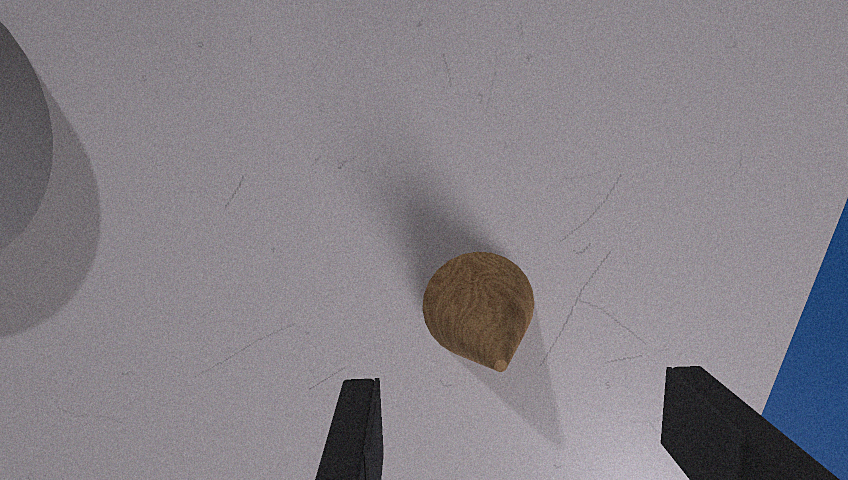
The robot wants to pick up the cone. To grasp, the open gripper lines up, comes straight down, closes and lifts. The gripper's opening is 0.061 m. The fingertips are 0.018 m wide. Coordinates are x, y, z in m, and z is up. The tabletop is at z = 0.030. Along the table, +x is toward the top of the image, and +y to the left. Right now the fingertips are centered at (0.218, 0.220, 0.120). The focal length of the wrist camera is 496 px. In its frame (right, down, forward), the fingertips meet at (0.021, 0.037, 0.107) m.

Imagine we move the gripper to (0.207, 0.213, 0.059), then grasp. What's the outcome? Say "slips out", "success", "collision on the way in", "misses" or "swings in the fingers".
success

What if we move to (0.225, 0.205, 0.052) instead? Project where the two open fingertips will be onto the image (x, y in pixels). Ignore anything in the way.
(436, 288) and (611, 281)

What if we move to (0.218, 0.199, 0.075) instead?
(458, 332) and (657, 325)
